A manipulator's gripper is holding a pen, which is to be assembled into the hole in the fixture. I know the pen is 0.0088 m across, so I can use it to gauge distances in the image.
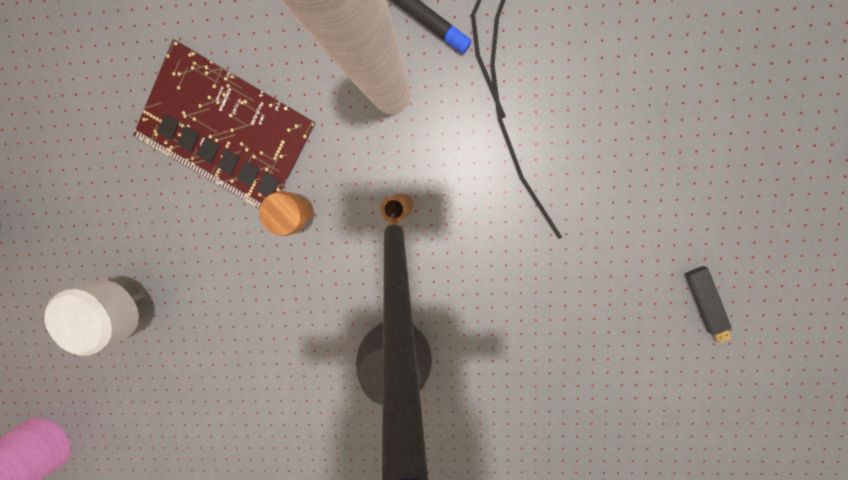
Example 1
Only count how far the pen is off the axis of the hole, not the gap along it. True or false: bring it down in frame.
False

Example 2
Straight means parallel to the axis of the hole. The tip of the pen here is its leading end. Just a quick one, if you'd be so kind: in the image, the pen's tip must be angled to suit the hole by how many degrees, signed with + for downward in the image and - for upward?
+19°

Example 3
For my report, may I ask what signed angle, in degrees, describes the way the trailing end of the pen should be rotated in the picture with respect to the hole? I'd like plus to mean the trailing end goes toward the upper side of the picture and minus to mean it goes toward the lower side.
+19°

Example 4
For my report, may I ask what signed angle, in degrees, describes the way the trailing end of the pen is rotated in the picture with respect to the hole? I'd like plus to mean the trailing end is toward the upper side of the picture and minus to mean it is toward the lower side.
-19°

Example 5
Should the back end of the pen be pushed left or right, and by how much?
Left, 8°

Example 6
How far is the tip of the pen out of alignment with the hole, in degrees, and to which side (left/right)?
8 degrees, left

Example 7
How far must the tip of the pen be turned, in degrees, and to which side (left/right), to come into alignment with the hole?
8 degrees, right
